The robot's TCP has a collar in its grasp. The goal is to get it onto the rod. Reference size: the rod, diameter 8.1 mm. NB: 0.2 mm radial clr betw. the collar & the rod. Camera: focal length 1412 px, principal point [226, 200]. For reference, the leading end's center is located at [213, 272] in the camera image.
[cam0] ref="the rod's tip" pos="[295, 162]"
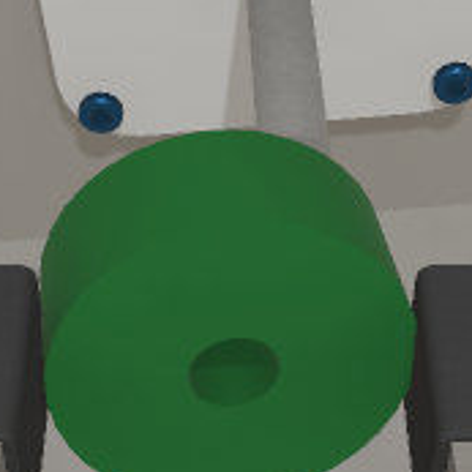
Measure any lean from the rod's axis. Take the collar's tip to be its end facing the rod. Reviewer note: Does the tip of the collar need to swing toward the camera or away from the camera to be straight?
The tip needs to swing 5° toward the camera.
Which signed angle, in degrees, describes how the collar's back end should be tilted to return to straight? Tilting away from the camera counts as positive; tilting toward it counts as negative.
+5°
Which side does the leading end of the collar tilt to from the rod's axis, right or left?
left
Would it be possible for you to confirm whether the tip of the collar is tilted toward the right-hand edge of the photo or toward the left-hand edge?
It is tilted toward the left-hand edge.
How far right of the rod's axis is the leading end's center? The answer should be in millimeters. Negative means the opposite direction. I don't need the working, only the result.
-9.4
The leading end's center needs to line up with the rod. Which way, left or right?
right
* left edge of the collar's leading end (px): [41, 297]
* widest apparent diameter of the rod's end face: 73 px
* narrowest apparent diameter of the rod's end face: 55 px
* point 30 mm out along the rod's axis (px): [315, 370]
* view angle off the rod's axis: 41°
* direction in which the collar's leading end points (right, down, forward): [-0.14, -0.59, 0.80]
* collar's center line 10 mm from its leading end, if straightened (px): [215, 346]
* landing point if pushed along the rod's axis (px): [209, 164]
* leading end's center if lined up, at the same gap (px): [305, 270]
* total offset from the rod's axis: 9.4 mm
